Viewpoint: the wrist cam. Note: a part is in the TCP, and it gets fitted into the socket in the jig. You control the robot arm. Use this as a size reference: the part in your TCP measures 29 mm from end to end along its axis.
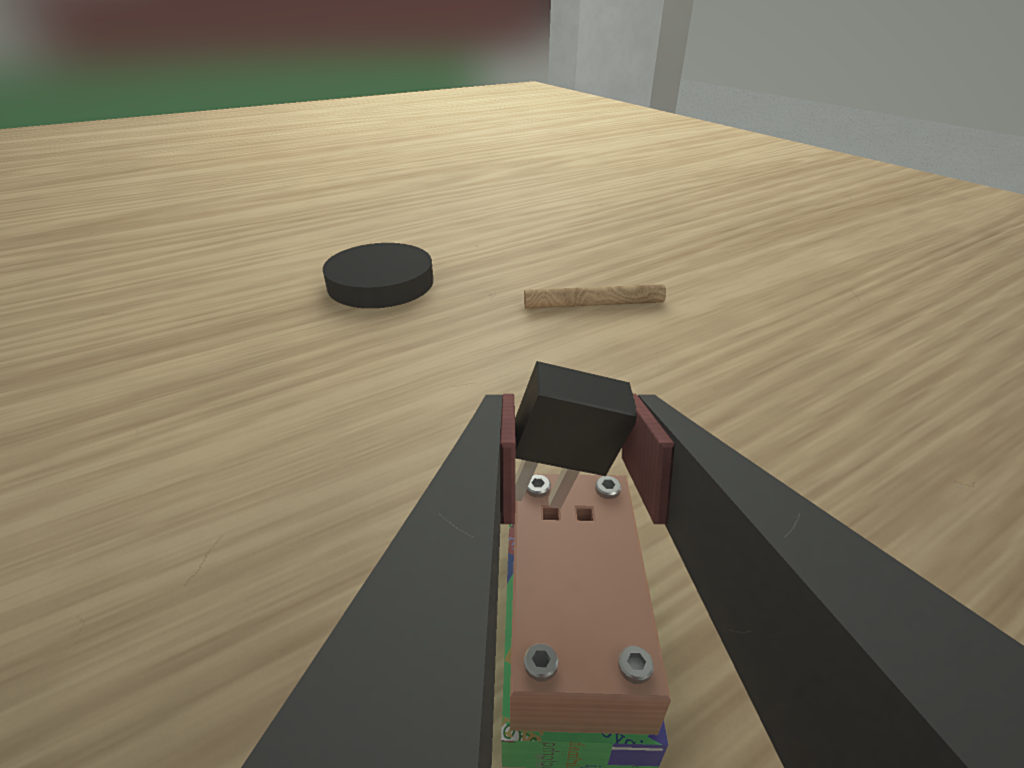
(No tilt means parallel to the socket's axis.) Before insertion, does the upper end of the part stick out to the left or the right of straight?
right
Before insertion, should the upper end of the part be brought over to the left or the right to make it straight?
left
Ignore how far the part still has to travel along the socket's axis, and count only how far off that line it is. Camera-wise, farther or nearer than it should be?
Nearer
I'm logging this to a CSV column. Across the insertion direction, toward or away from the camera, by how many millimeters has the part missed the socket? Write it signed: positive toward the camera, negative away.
14
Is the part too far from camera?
No
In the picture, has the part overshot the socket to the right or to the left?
It has overshot to the left.
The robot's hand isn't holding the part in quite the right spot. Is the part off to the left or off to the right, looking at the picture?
It's off to the left.
